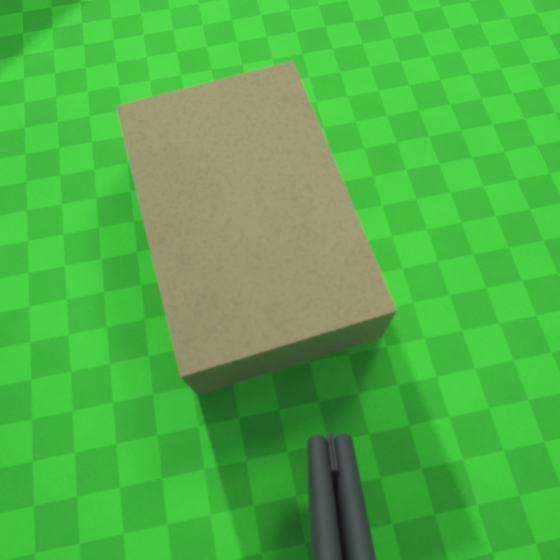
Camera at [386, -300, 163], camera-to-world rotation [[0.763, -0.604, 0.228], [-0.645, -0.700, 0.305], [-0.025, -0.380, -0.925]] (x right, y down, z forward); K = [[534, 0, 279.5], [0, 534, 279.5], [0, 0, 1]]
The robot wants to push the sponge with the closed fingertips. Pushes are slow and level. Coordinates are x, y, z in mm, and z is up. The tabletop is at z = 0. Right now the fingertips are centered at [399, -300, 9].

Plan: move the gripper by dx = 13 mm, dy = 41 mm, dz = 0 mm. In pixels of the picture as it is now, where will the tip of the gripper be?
[269, 330]

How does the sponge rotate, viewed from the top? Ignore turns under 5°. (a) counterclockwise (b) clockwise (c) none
c
